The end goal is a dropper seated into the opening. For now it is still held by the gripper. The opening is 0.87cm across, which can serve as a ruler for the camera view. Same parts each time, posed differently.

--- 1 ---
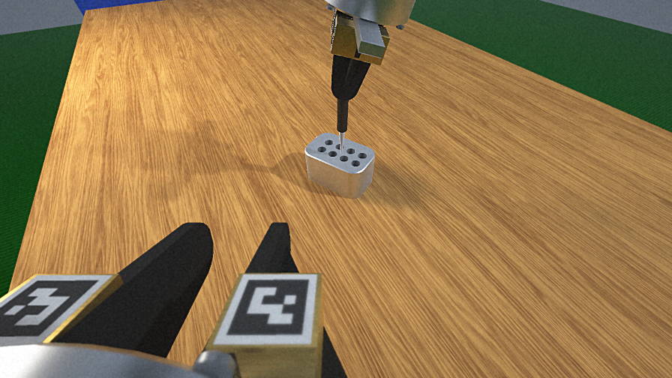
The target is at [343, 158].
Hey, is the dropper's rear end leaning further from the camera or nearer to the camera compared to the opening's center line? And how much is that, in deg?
nearer, 1°
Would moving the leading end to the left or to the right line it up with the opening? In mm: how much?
right, 2.6 mm

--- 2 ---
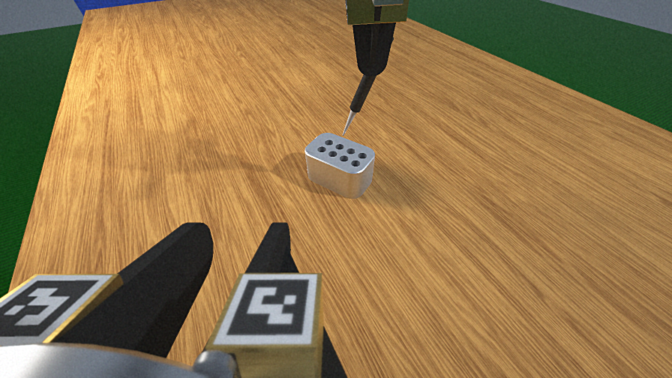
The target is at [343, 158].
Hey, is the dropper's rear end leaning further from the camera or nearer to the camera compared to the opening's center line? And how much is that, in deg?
nearer, 2°
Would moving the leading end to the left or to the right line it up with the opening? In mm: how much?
right, 1.0 mm

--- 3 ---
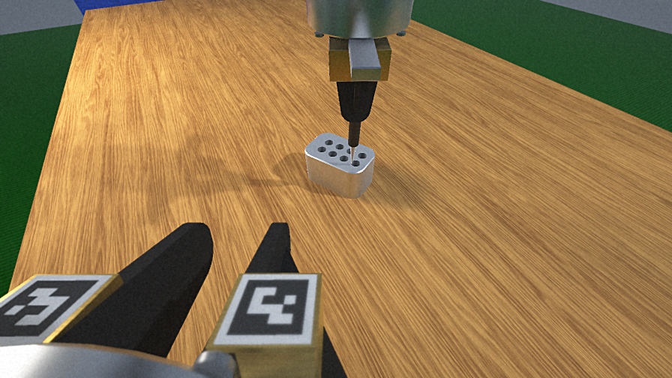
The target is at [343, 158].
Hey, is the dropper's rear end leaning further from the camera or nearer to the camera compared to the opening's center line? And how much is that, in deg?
nearer, 11°
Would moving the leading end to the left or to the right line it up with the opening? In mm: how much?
left, 7.4 mm
